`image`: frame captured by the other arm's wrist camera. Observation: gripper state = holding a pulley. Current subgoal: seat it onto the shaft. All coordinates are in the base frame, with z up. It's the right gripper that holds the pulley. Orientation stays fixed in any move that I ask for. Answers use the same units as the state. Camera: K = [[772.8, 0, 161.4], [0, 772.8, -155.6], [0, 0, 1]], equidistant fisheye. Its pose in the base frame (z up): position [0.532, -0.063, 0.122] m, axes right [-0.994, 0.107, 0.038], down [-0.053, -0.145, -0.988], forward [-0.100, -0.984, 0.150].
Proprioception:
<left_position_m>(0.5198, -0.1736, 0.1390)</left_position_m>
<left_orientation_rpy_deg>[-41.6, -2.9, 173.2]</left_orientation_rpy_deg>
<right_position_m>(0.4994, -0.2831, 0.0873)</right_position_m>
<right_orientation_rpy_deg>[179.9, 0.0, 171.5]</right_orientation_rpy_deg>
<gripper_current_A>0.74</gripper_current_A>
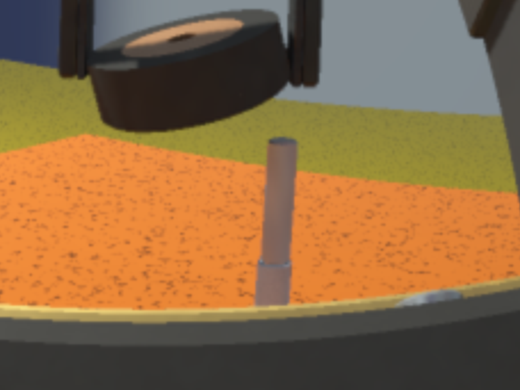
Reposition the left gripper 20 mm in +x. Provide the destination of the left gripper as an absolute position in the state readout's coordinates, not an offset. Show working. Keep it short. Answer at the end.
Now at (0.5198, -0.1736, 0.1390)
Move by (0.0200, 0.0000, 0.0000)
x: 0.5198 + 0.0200 = 0.5398
y: -0.1736 + 0.0000 = -0.1736
z: 0.1390 + 0.0000 = 0.1390
Final answer: (0.5398, -0.1736, 0.1390)
